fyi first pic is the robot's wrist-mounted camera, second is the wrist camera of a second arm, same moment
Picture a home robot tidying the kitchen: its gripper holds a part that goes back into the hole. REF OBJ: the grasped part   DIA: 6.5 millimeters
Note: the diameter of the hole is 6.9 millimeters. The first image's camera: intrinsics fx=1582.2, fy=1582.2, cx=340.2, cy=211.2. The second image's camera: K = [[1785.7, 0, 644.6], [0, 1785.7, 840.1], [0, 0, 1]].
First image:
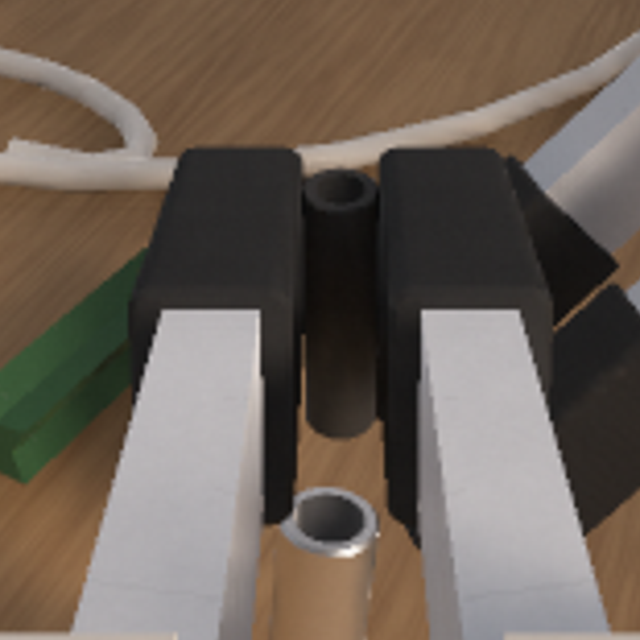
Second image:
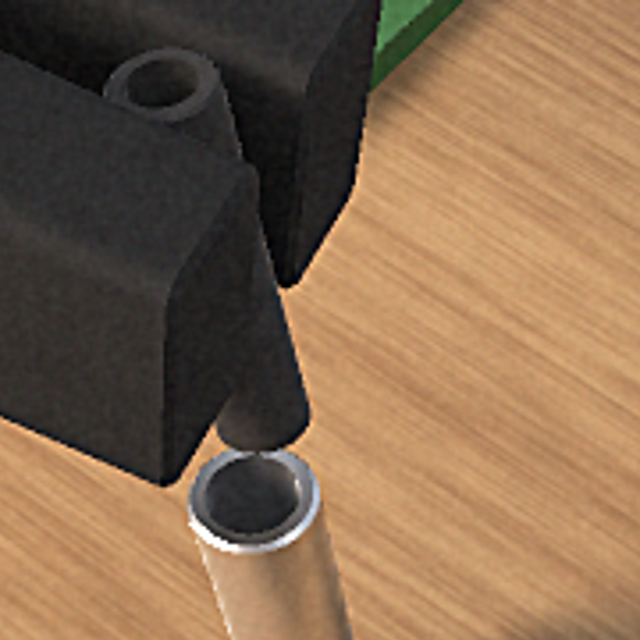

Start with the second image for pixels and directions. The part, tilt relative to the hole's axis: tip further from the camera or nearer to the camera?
Nearer

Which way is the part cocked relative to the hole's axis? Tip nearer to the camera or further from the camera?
Nearer

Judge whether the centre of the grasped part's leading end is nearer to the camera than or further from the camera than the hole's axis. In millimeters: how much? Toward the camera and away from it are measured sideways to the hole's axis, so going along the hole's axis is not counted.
1.7 mm nearer

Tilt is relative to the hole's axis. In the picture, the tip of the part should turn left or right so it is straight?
left

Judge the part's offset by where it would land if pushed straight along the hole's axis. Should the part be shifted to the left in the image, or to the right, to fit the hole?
It should be shifted to the left.
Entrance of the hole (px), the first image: [329, 518]
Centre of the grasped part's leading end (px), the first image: [340, 415]
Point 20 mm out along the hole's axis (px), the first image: [349, 345]
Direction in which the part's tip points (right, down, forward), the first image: [0.00, 0.81, 0.59]
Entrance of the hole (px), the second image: [252, 494]
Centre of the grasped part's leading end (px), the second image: [263, 418]
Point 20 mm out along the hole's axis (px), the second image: [198, 305]
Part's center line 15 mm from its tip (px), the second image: [209, 239]
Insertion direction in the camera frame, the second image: [-0.03, 0.41, 0.91]
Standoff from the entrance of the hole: 10.1 mm
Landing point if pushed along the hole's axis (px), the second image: [286, 506]
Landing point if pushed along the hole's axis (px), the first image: [331, 499]

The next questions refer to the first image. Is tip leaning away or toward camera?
away

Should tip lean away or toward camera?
toward
